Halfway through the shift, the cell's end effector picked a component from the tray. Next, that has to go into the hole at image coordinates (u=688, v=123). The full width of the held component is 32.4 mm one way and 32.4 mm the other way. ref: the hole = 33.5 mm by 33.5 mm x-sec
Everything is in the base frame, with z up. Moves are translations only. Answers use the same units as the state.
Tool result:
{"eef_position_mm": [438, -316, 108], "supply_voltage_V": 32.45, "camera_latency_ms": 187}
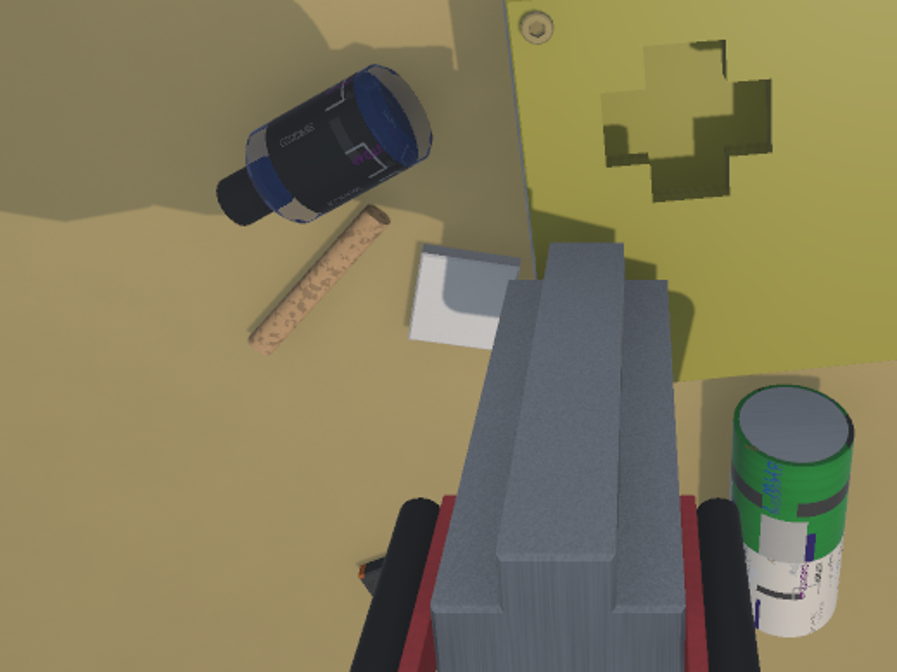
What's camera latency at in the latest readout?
187 ms
